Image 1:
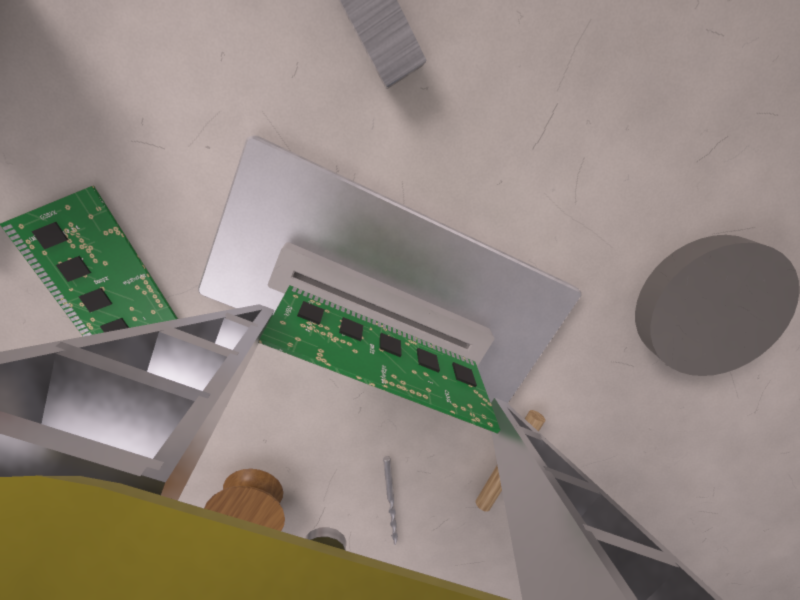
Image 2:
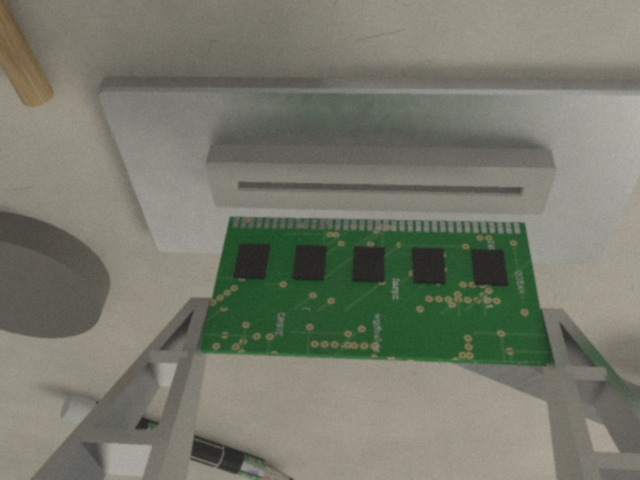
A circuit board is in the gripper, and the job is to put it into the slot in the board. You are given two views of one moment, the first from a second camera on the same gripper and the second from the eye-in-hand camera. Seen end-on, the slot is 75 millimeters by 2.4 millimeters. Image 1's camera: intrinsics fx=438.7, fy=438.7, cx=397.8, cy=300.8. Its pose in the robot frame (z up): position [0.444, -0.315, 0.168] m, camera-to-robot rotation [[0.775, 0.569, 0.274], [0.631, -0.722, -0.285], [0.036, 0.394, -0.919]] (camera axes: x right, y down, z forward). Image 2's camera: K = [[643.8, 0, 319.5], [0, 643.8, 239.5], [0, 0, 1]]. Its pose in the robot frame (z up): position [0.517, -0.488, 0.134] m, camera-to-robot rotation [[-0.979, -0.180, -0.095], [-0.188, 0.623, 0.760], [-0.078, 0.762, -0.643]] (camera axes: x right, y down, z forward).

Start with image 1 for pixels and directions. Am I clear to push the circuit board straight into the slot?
Yes. It's lined up and straight, so slide it straight in.
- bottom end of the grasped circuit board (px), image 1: (385, 326)
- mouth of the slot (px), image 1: (385, 312)
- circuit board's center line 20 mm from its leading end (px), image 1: (385, 354)
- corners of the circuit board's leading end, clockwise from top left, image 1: (293, 286), (471, 359), (469, 363), (292, 290)
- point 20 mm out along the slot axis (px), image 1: (385, 336)
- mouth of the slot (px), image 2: (376, 188)
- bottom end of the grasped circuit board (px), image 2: (374, 220)
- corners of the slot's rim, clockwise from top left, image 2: (239, 183), (518, 188), (516, 195), (240, 189)
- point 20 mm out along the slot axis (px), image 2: (374, 247)
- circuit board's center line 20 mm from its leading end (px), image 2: (372, 284)
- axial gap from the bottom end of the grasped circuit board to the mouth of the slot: 12 mm
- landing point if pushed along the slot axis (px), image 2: (375, 188)
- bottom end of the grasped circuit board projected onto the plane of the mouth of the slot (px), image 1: (385, 313)
